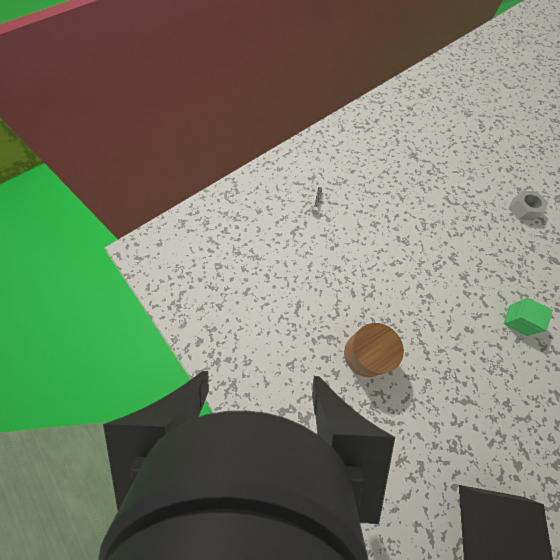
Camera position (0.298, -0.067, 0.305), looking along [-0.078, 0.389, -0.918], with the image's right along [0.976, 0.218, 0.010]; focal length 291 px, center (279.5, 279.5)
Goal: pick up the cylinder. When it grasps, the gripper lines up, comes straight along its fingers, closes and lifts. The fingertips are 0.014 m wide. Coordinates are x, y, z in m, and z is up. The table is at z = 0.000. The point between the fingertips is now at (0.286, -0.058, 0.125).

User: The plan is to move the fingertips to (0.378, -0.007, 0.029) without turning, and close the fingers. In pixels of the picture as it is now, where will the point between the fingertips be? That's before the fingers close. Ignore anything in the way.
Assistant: (375, 357)

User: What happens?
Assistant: It's held firmly, and lifts cleanly.

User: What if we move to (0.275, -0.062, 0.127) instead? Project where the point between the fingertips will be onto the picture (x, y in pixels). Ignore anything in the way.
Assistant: (241, 387)

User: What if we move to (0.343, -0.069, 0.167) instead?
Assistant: (380, 436)

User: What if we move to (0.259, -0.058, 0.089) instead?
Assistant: (226, 377)

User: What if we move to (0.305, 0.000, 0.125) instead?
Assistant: (311, 298)
